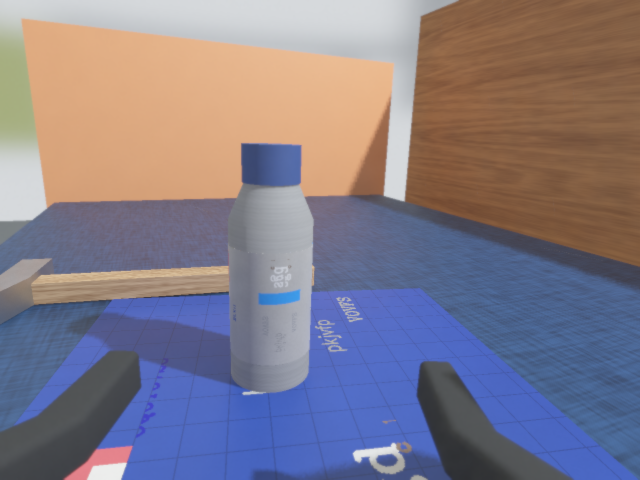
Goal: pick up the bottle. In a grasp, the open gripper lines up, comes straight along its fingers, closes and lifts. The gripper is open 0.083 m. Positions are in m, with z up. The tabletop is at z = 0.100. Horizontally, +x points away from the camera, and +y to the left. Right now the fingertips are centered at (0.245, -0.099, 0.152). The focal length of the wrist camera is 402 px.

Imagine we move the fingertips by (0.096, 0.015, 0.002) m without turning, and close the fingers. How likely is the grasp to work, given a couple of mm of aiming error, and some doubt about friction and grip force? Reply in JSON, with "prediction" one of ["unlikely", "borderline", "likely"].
{"prediction": "likely"}
